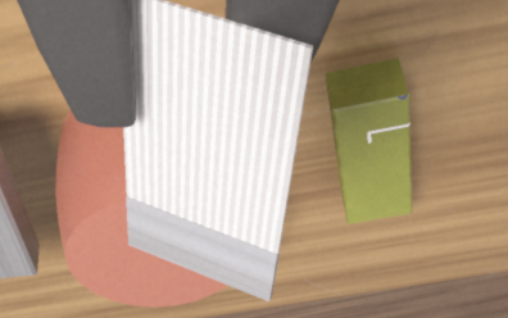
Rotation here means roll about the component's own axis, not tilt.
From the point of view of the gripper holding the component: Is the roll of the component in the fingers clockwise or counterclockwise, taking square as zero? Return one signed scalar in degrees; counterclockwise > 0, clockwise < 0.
-27
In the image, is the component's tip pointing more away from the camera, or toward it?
away
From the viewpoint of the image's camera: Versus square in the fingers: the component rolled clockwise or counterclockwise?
clockwise
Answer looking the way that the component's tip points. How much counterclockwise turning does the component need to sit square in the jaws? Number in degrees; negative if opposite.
27
